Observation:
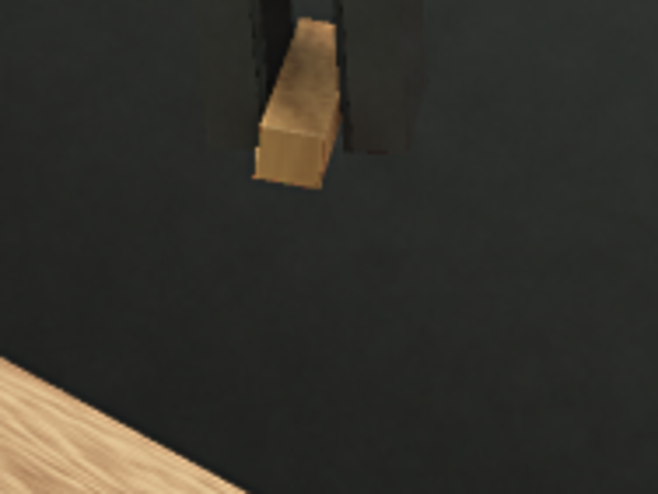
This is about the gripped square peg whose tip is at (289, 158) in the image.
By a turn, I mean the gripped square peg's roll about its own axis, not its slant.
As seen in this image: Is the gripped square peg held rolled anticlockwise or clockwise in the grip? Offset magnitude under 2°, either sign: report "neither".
clockwise
